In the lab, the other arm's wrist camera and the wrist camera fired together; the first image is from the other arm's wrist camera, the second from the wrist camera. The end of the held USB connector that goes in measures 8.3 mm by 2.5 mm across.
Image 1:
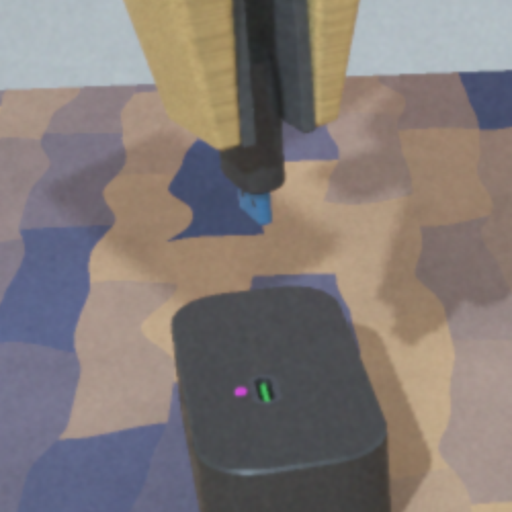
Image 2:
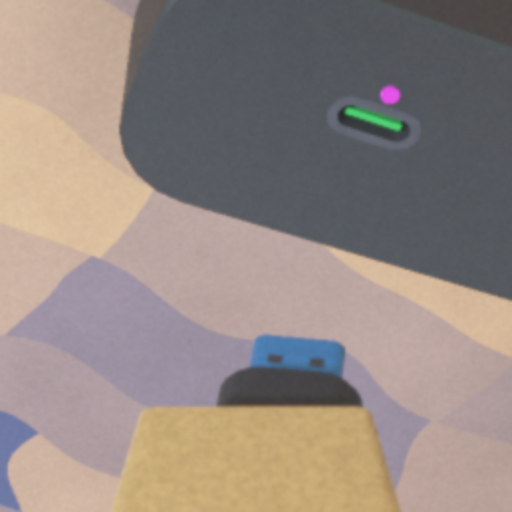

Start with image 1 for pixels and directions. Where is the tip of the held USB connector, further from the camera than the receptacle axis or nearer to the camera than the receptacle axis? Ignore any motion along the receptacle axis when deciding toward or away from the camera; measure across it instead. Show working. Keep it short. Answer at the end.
Image 1: tip at (256, 213), receptacle at (264, 389)
Image 2: tip at (299, 346), receptacle at (374, 123)
Let g be the gap along the axis, d the offset away from image 1's camera, and s the offset to the right in image 1
s ≈ 1.2 mm
In image 1 it looks 28.7 mm out along the axis: 0.87 g + 0.5 d = 28.7
In image 2 it looks -8.8 mm across the axis (right is positive): 0.82 d - 0.58 s = -8.8
Solving: g = 38.7 mm, d = -9.9 mm
Answer: nearer
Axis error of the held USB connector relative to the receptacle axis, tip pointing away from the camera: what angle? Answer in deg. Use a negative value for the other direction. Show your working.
Tip at (256, 213)
10 mm back along its center line: (252, 160)
If it were straight, that would be at (251, 156)
The difference has a component of 3.2 px nearer to the camera
At about 2.35 px/mm, that's 3.2 / 2.35 = 1.4 mm
Its rear end leans asin(1.4 / 10) = 8° that way, so its tip points further from the camera
Answer: 8
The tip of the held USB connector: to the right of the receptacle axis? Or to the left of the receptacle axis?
right
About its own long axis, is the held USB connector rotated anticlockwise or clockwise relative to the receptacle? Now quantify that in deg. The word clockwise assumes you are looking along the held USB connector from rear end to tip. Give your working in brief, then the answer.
Across its tip, its midline runs from (249, 216) to (262, 211)
Matched to the receptacle, that would run from (248, 214) to (263, 213)
So it's rolled about 21° anticlockwise
Answer: 21° anticlockwise
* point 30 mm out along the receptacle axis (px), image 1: (251, 238)
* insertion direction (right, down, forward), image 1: [0.00, 0.87, 0.49]
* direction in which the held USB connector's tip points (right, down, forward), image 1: [-0.04, 0.80, 0.60]
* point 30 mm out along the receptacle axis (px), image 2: (394, 306)
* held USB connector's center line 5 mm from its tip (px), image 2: (293, 384)
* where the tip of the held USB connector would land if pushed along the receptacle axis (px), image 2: (291, 98)
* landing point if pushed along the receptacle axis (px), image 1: (273, 416)
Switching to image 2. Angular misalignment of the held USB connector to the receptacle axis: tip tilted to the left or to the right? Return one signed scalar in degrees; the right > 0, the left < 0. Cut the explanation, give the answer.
7
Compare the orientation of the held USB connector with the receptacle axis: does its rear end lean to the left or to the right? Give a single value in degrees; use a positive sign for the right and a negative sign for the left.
-7
